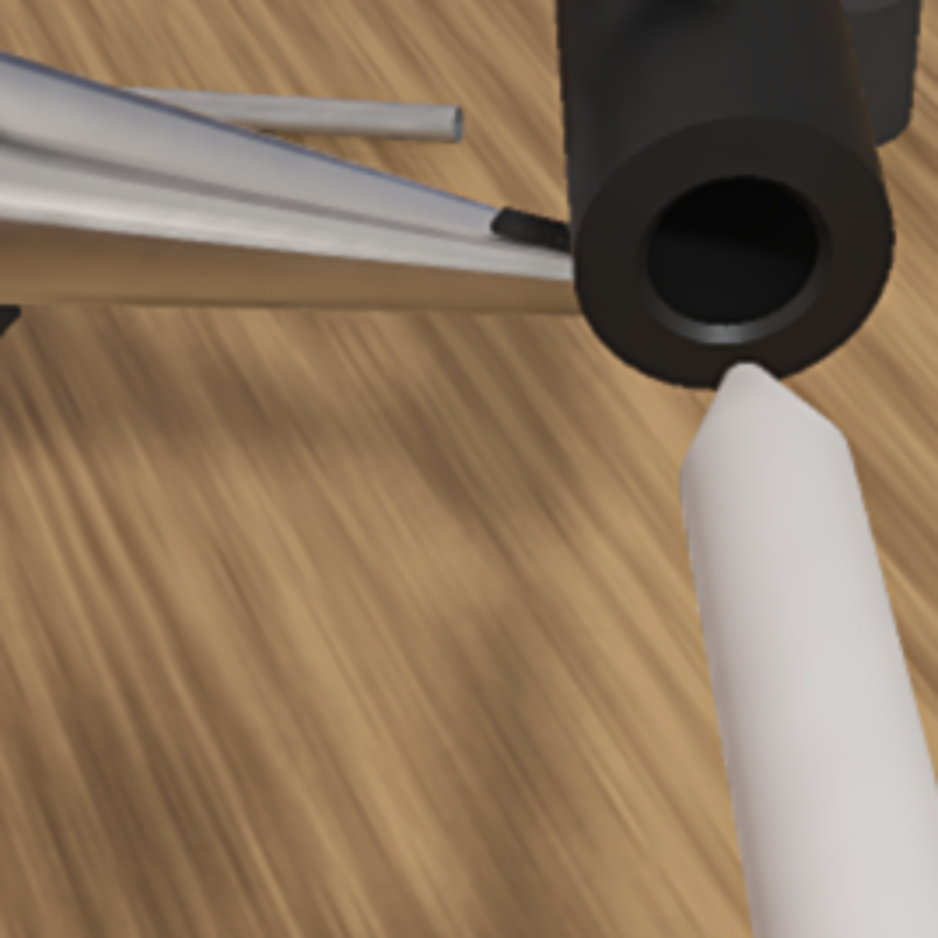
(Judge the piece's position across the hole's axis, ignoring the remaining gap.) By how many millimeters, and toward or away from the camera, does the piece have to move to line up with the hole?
7 mm toward the camera.

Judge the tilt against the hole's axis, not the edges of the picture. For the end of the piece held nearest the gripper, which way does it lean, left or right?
right

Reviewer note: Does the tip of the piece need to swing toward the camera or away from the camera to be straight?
The tip needs to swing 2° toward the camera.
